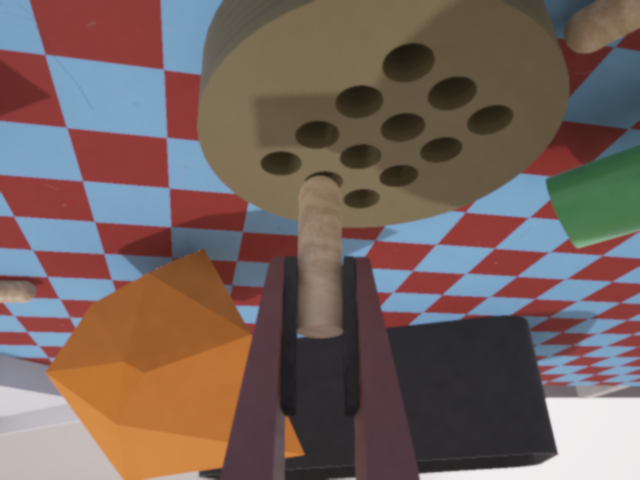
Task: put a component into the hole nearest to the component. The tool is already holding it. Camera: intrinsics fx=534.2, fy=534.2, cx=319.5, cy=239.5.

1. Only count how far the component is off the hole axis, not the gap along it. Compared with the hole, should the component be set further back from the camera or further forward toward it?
Further forward
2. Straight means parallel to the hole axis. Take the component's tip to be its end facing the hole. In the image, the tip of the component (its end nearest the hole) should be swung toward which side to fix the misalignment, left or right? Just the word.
left
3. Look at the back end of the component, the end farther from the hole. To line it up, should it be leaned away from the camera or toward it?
Toward it
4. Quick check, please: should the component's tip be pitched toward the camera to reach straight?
No
